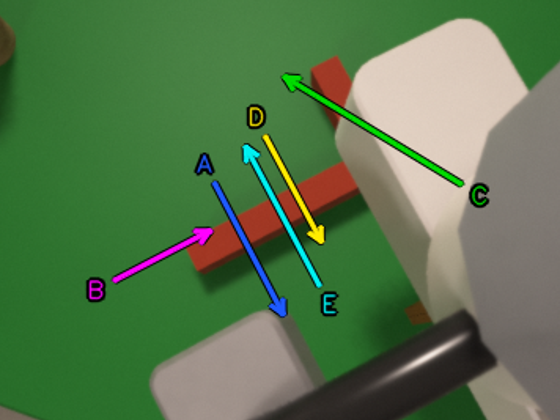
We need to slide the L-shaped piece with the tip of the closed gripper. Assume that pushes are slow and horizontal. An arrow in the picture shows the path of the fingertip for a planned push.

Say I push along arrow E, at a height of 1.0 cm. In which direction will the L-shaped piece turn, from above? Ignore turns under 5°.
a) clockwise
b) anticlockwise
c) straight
a
